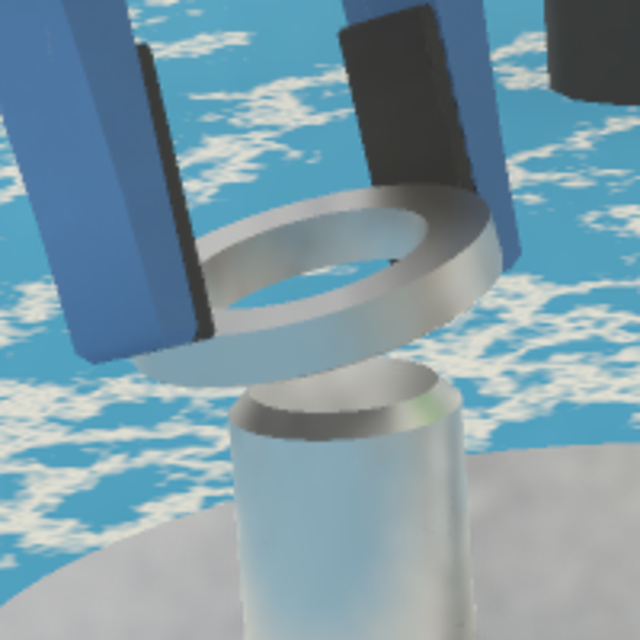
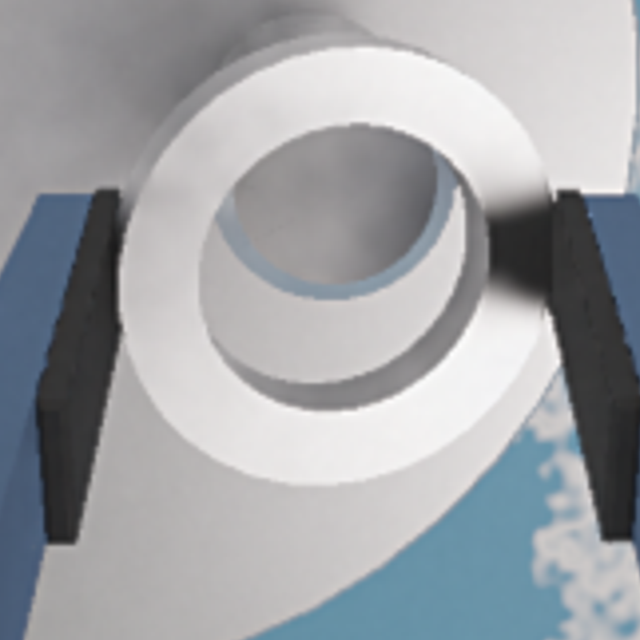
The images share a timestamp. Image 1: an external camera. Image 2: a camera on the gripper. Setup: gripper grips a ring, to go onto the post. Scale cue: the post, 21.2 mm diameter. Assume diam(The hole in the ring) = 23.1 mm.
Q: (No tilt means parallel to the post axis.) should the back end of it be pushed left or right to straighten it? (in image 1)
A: right
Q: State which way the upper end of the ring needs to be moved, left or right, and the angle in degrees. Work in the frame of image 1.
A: Right, 11 degrees
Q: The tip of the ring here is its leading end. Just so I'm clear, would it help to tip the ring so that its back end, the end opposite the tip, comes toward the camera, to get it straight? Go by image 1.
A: No
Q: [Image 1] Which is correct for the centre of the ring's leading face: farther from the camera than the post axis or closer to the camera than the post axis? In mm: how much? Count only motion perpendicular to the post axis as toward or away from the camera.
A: 3.2 mm farther
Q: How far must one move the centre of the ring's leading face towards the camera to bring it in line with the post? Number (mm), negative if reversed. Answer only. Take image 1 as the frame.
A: 3.2
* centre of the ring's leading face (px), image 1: (319, 309)
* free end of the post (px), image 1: (343, 384)
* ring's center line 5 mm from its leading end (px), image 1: (305, 259)
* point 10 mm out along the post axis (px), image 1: (336, 278)
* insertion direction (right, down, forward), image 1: [0.04, 0.97, 0.24]
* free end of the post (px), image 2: (335, 183)
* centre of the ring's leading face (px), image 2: (329, 245)
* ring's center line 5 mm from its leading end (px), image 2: (346, 268)
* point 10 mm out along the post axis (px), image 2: (346, 213)
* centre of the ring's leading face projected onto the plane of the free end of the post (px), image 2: (323, 224)
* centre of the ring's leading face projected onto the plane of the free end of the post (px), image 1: (324, 375)
